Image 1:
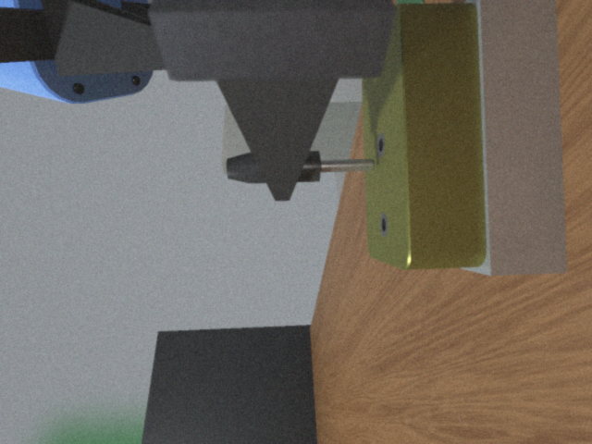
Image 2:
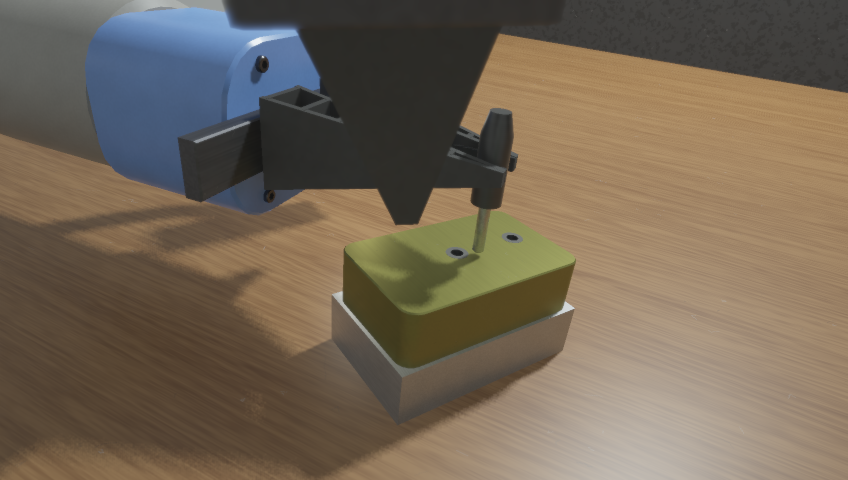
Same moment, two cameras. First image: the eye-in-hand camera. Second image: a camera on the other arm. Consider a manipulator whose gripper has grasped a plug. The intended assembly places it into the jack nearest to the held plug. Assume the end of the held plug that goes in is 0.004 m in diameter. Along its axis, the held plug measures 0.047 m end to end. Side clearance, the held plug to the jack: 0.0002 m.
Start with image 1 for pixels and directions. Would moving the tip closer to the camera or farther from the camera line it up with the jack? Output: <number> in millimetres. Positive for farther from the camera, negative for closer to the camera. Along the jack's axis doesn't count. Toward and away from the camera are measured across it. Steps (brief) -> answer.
Image 1: tip at (373, 164), jack at (381, 144)
Image 2: tip at (477, 251), jack at (456, 252)
Let g be the gap along the axis, d the offset away from image 1's camera, and s the offset downward in image 1
s ≈ 6.2 mm
In image 1 it looks 2.2 mm out along the axis: 0.96 g + 0.28 d - 0.01 s = 2.2
In image 2 it looks 1.6 mm out along the axis: 0.87 g - 0.43 d + 0.25 s = 1.6
Solving: g = 1.5 mm, d = 2.9 mm
Final answer: -2.9
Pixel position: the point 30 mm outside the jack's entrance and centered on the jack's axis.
(286, 147)
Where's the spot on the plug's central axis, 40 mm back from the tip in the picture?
(251, 168)
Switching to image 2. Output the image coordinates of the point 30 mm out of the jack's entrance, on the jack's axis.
(469, 169)
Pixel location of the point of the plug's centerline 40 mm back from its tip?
(496, 135)
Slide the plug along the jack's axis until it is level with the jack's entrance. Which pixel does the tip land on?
(477, 254)
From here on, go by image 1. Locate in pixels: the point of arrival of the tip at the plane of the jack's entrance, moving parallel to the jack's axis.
(378, 164)
